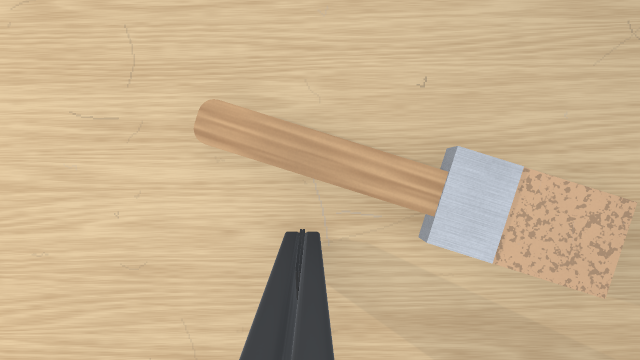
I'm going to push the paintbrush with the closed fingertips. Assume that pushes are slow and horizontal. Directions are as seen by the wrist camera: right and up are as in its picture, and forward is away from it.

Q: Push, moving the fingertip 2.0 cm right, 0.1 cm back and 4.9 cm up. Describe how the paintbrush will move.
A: It slides, and turns clockwise by about 20° (seen from above).

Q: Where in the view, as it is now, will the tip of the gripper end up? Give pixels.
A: (351, 123)

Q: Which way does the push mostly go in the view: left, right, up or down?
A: up

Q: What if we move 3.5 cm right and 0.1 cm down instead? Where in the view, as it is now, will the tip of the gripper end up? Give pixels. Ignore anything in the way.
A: (389, 248)

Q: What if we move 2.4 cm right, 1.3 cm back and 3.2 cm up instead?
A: (365, 165)
